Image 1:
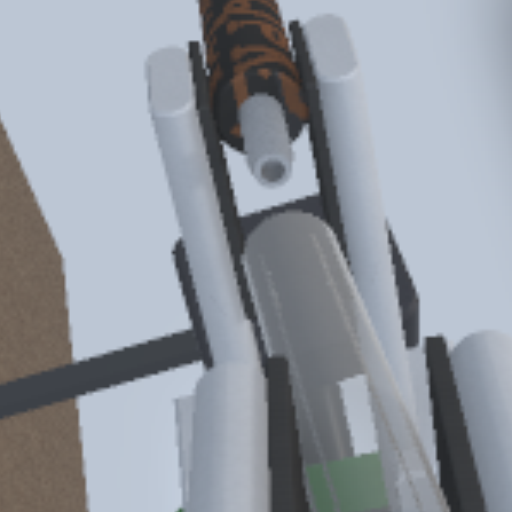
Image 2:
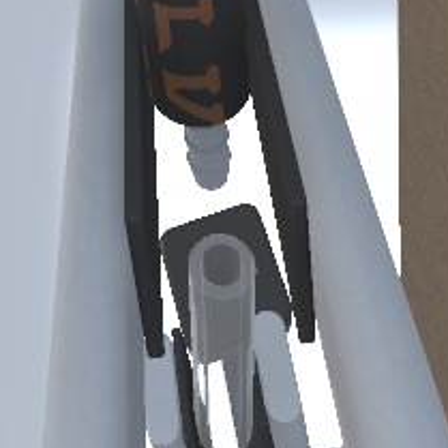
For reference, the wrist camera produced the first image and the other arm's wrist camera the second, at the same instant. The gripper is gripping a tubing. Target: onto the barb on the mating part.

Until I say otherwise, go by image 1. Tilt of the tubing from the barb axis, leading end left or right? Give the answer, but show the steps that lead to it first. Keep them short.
Leading end at (290, 253)
30 mm back along its center line: (341, 401)
If it were straight, that would be at (321, 404)
The difference has a component of 19.5 px right
At about 10.2 px/mm, that's 19.5 / 10.2 = 1.9 mm
Its tail end leans asin(1.9 / 30) = 4° that way, so its leading end points left
Answer: left
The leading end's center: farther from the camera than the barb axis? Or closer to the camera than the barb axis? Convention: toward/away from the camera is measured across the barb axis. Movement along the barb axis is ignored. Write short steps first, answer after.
Leading end at (290, 253), barb at (272, 170)
Gap along the axis ≈ 27.5 mm
Pushed straight on, it lands at (269, 154)
Its miss has a component of 16.6 px closer to the camera
Scale that way ≈ 6.58 px/mm
Offset = 16.6 / 6.58 = 2.5 mm
Answer: closer
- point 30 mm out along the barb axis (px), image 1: (296, 282)
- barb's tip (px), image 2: (211, 174)
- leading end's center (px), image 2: (221, 264)
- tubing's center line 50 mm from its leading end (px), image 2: (223, 415)
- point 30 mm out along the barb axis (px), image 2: (224, 287)
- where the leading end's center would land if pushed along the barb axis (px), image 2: (209, 160)
